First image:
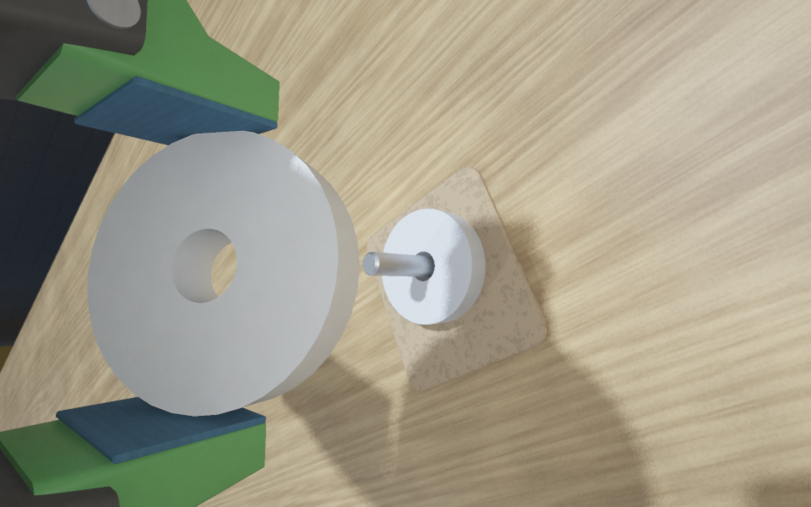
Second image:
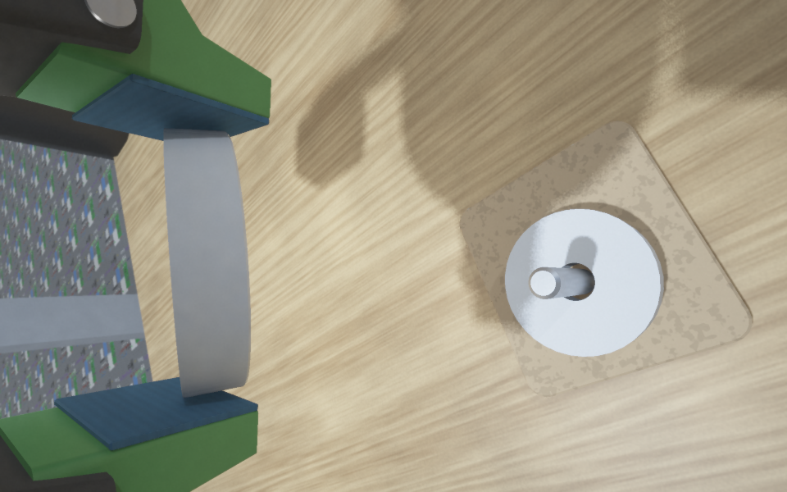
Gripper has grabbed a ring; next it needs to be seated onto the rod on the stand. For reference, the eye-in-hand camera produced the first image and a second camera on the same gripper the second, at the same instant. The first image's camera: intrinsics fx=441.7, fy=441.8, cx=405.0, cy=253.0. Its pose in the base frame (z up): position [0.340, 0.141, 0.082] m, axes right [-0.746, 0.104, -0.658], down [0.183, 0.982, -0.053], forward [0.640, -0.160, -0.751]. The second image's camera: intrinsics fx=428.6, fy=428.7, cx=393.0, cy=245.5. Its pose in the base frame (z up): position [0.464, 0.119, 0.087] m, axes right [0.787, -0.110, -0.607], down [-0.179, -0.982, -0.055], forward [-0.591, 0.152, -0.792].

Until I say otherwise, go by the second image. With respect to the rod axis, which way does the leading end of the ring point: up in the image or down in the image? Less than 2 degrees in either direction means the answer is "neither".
Up

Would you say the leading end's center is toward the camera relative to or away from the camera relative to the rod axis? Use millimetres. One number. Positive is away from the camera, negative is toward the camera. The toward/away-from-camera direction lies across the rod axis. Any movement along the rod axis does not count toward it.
+30

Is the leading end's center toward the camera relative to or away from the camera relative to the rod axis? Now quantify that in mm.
Away, 30 mm

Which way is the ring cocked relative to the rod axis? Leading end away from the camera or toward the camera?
Toward

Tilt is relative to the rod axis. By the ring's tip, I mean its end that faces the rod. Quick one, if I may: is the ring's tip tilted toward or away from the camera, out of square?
Toward
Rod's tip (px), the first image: (368, 263)
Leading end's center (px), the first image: (239, 272)
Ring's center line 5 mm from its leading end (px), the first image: (218, 268)
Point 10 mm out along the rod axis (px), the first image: (342, 262)
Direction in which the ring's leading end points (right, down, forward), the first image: [0.24, 0.16, 0.96]
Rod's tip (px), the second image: (542, 283)
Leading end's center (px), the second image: (232, 258)
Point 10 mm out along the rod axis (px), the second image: (526, 283)
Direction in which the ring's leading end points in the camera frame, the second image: [0.90, -0.06, 0.43]
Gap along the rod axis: 57 mm
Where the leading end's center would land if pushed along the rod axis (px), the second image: (427, 265)
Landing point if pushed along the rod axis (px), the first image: (452, 277)

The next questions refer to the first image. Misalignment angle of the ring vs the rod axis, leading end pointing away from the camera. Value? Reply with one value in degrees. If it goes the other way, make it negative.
+27
